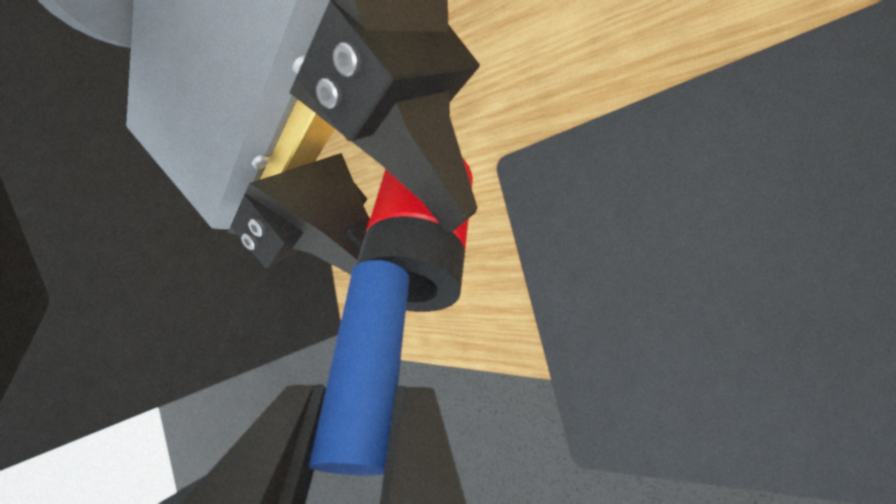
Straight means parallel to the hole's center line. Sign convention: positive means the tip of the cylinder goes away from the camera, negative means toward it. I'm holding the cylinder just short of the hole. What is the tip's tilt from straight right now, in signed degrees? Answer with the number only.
4

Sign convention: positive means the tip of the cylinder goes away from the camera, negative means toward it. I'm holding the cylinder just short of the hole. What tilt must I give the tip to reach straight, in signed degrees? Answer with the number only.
-4

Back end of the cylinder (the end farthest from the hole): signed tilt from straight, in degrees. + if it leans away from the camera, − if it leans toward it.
-4°

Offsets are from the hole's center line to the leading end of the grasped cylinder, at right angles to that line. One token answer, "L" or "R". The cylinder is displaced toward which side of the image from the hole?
L

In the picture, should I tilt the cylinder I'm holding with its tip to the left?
No

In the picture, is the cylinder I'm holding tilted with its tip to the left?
Yes

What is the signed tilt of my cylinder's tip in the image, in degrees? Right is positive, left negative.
-4°

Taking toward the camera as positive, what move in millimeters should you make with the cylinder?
-5.8 mm
